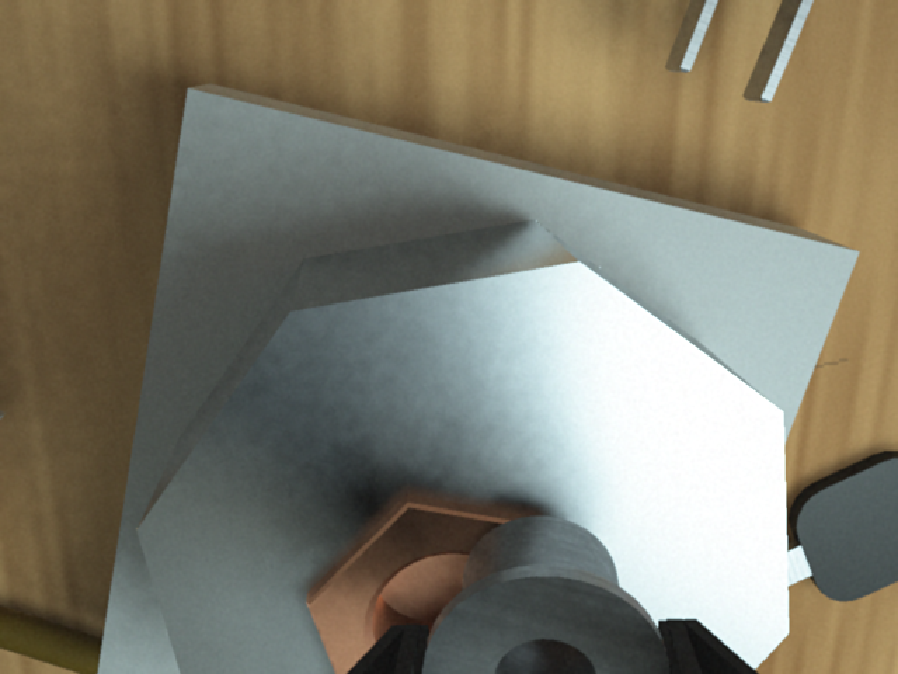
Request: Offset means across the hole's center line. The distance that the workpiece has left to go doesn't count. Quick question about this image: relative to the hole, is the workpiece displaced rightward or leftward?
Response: It's displaced rightward.
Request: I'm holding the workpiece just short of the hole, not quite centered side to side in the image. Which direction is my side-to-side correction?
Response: Leftward.
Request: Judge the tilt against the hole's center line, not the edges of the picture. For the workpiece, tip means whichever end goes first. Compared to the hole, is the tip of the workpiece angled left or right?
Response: Right.
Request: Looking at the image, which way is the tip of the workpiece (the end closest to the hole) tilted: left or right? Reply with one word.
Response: right
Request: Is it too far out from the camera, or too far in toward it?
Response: Too far in toward the camera, 3.9 mm.
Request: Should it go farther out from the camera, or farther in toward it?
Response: Farther out from the camera, 3.9 mm.
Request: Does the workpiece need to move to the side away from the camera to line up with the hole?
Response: Yes
